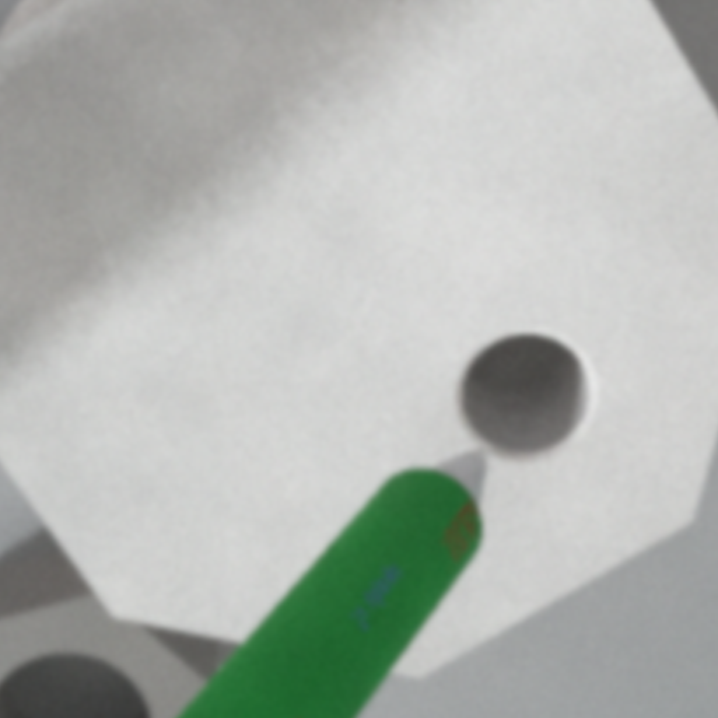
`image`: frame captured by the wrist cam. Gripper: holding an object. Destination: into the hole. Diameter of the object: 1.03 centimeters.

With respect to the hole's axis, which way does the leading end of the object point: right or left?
right
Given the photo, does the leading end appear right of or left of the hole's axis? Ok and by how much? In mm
left, 5.5 mm
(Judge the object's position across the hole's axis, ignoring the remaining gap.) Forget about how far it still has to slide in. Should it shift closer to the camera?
No
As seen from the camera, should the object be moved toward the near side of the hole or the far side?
far
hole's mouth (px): (526,395)
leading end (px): (484,450)
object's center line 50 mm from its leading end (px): (295,686)
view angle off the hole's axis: 20 degrees
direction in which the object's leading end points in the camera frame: [0.36, -0.30, 0.88]
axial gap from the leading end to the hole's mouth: 28.2 mm
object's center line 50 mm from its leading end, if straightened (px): (540,690)
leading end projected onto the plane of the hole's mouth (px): (462,356)
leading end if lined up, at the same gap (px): (556,494)
